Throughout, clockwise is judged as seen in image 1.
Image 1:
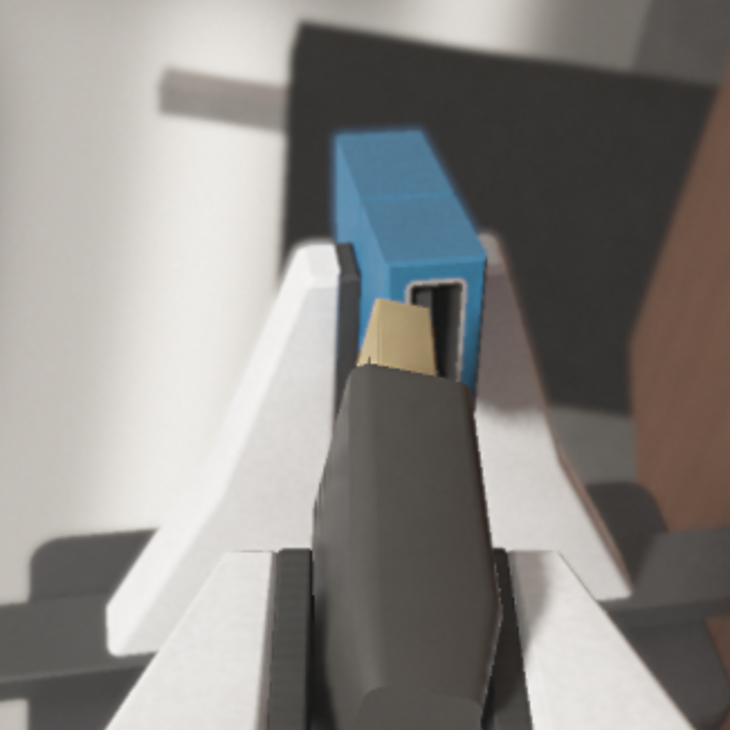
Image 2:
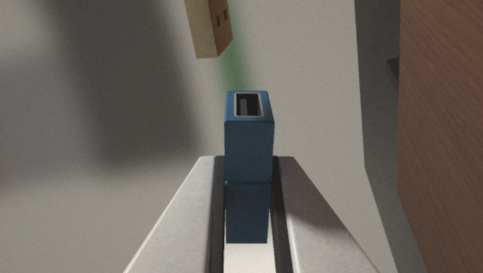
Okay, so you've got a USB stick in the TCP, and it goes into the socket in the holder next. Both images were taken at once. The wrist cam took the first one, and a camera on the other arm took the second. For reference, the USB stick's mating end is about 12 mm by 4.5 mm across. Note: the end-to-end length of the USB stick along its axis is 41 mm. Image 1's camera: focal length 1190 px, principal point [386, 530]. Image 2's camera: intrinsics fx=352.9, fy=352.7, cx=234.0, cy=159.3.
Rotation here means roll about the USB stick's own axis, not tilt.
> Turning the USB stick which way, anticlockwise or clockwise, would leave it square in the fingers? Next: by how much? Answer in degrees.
anticlockwise, 13°
